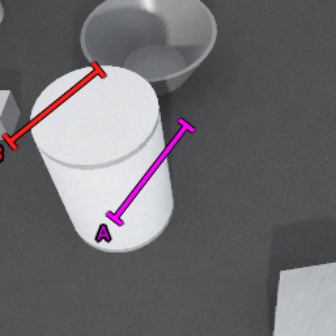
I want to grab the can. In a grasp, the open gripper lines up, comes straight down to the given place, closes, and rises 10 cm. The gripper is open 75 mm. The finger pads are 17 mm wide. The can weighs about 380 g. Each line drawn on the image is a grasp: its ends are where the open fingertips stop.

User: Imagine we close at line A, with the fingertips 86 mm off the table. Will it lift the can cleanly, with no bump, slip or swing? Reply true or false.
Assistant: false
